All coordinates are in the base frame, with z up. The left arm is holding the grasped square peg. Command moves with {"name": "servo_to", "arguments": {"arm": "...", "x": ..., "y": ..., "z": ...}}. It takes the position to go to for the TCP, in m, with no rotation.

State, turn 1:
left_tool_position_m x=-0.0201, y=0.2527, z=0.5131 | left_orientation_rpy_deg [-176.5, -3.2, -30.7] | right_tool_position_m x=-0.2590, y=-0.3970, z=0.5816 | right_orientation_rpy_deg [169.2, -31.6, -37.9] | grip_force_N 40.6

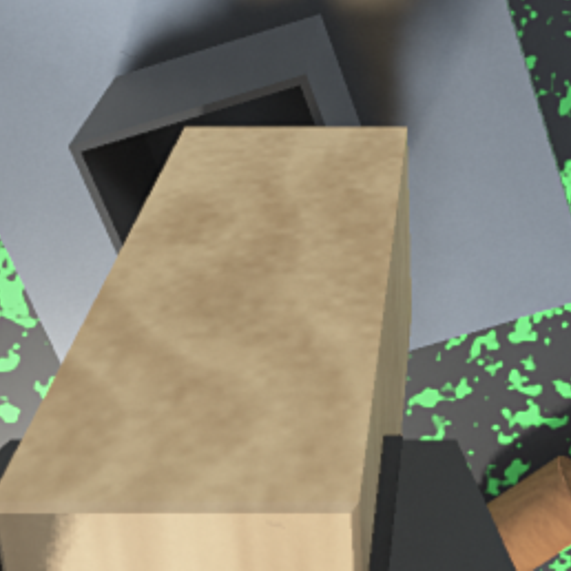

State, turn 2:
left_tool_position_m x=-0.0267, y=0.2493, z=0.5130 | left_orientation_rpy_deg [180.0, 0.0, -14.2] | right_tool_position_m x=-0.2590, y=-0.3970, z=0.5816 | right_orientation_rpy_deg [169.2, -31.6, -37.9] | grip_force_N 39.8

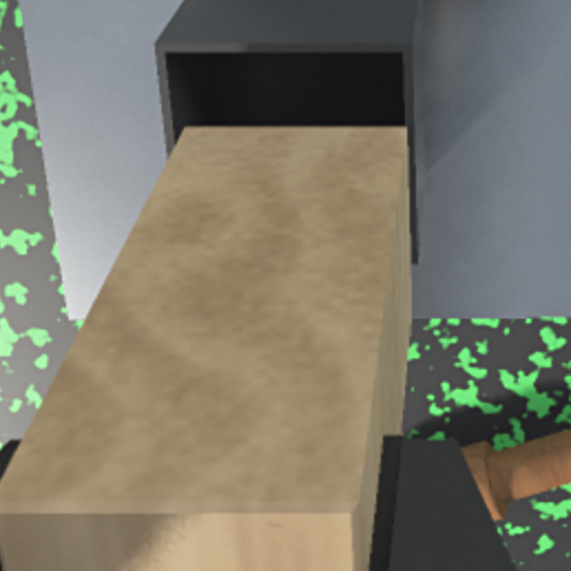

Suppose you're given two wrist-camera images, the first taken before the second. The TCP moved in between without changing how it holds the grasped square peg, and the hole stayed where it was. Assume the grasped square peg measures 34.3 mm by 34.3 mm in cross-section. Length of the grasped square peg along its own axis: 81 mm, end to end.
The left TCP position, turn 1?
x=-0.0201, y=0.2527, z=0.5131
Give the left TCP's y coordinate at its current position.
0.2493
